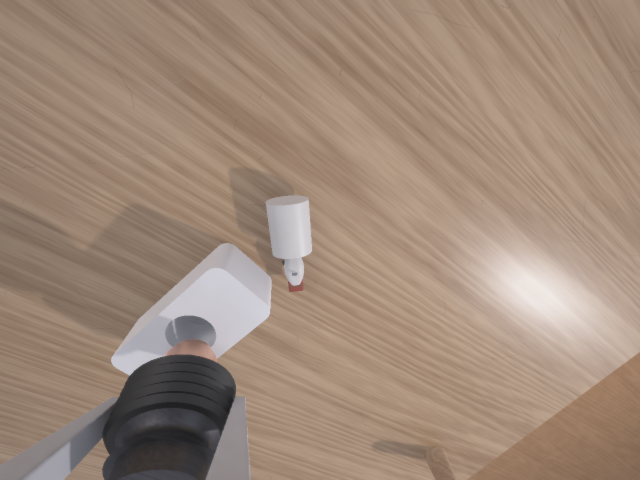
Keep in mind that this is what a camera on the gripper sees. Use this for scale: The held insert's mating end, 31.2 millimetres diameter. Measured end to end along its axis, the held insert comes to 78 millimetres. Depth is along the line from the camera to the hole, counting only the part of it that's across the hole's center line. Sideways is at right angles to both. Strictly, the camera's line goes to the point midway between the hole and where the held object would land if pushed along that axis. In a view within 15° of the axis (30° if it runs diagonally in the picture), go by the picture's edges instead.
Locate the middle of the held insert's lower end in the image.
[192, 353]
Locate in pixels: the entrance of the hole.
[191, 335]
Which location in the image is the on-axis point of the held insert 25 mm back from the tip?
[183, 387]
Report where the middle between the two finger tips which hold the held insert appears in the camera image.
[180, 405]
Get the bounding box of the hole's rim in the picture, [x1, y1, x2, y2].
[165, 315, 216, 353]
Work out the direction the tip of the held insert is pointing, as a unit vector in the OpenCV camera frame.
[-0.18, -0.41, 0.89]
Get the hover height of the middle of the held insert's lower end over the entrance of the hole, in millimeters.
6.8
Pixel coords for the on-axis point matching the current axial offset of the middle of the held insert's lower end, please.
[188, 342]
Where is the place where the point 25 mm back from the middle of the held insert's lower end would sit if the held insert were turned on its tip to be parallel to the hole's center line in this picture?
[180, 387]
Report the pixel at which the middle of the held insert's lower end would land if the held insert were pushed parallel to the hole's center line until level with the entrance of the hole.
[195, 346]
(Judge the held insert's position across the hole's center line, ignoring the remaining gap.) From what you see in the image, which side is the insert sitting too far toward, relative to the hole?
The right
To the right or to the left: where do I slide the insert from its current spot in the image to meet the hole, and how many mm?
To the left, 5.3 mm
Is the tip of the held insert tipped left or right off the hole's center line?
Left
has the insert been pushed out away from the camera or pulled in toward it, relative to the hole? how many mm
pushed out away from the camera, 8.2 mm
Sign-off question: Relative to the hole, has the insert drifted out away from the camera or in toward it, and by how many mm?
Out away from the camera, 8.2 mm
